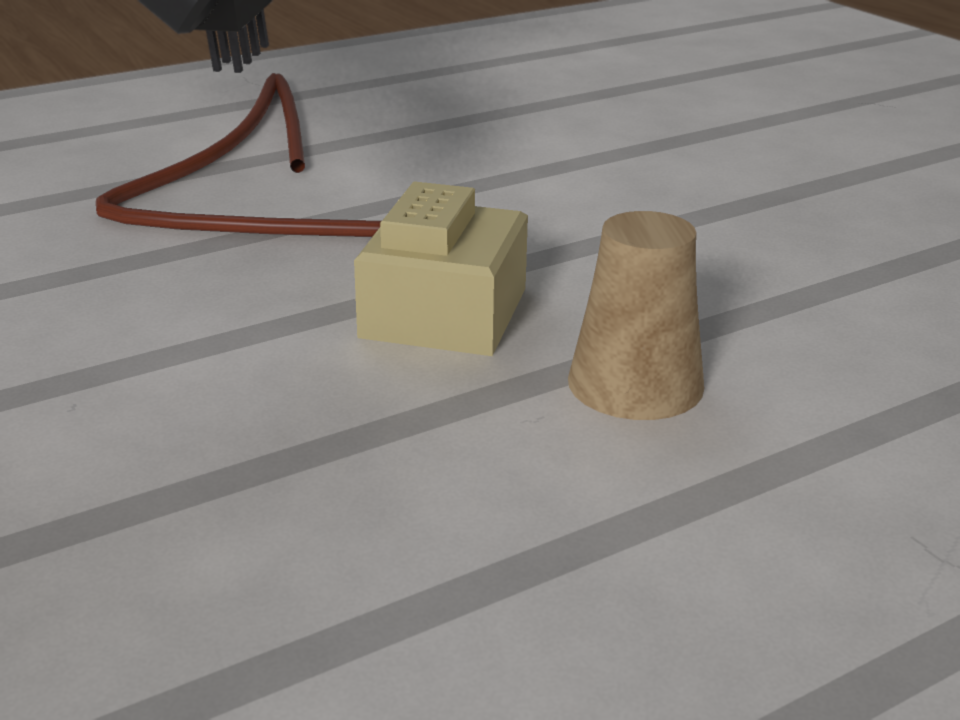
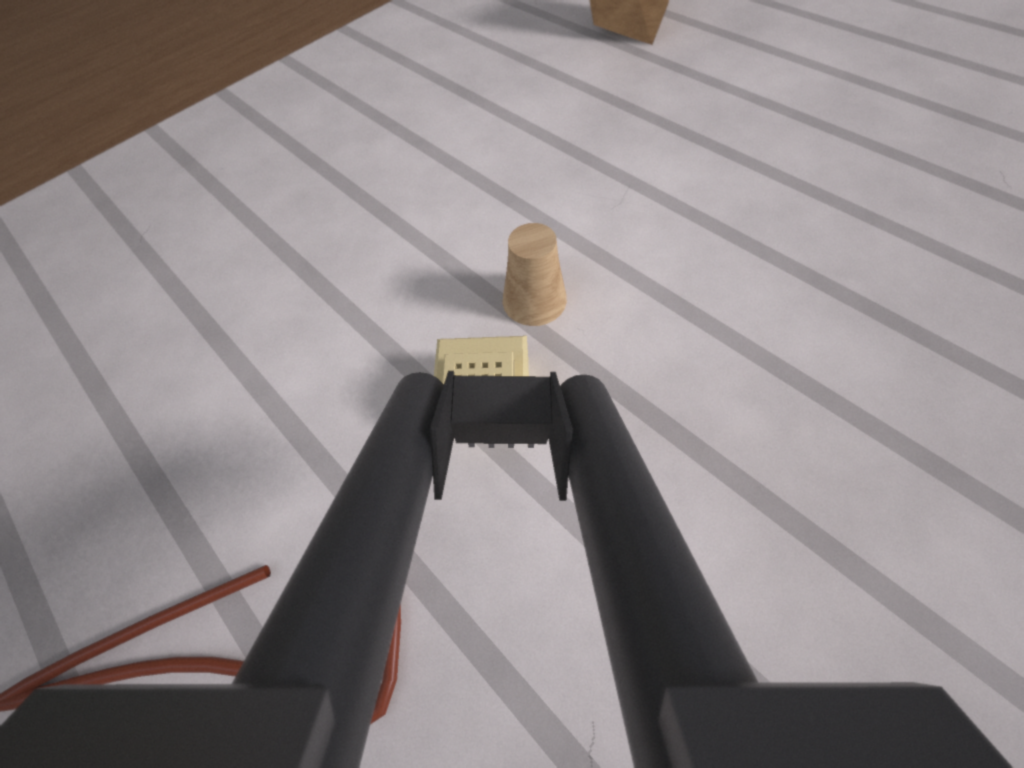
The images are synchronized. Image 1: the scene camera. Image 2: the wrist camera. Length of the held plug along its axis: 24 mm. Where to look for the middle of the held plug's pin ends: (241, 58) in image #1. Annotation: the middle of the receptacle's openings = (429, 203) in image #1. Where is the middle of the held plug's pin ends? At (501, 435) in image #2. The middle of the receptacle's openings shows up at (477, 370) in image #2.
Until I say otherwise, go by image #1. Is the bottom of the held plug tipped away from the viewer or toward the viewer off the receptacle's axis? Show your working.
If it were straight, the held plug would be seen about 74° from end-on
It's seen about 70° from end-on
Its rear end leans 74 - 70 = 4° toward the viewer, so its bottom points away from the viewer
=> Away

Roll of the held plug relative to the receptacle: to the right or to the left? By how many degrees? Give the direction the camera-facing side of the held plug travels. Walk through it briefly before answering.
Across its bottom, its midline runs from (228, 57) to (255, 58)
Matched to the receptacle, that would run from (228, 57) to (255, 58)
So it's rolled about 0°
=> 0°

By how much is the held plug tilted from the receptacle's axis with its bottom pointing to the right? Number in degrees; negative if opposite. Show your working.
Bottom at (241, 58)
10 mm back along its center line: (234, 15)
If it were straight, that would be at (237, 13)
The difference has a component of 3.2 px to the left
At about 4.57 px/mm, that's 3.2 / 4.57 = 0.7 mm
Its rear end leans asin(0.7 / 10) = 4° that way, so its bottom points to the right
=> 4

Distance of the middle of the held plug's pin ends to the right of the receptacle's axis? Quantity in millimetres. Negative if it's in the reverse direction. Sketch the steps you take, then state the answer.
Bottom at (241, 58), receptacle at (429, 203)
Gap along the axis ≈ 36.0 mm
Pushed straight in, it lands at (254, 205)
Its miss has a component of 174.7 px to the left
Scale that way ≈ 4.15 px/mm
Offset = 174.7 / 4.15 = 42.1 mm
=> -42.1

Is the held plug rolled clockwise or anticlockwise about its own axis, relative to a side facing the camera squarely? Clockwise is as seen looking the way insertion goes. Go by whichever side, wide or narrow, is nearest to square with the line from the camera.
Clockwise
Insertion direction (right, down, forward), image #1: [-0.01, 0.86, 0.50]
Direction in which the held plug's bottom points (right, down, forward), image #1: [0.05, 0.82, 0.57]
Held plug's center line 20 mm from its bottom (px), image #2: (501, 406)
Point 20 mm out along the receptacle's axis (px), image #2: (469, 341)
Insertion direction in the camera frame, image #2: [0.07, 0.46, 0.88]
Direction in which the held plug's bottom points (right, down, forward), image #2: [-0.03, 0.43, 0.90]
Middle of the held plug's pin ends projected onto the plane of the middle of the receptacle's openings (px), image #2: (511, 475)
